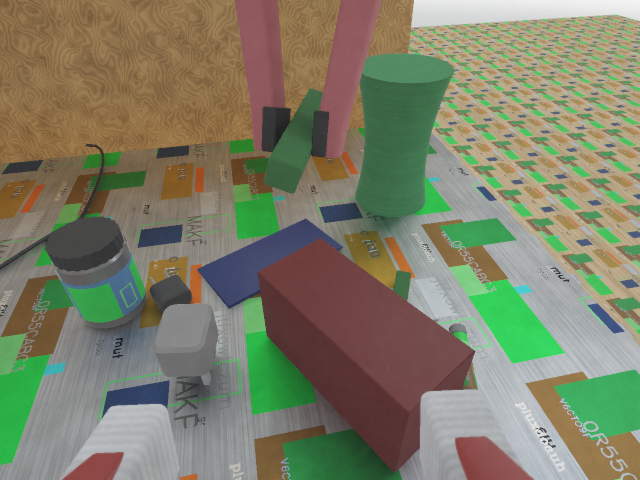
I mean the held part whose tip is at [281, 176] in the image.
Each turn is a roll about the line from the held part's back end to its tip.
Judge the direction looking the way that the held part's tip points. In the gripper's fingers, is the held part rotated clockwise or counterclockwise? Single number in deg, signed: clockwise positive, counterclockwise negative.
-17
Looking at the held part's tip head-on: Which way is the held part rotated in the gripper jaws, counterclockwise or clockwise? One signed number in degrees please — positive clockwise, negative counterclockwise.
17
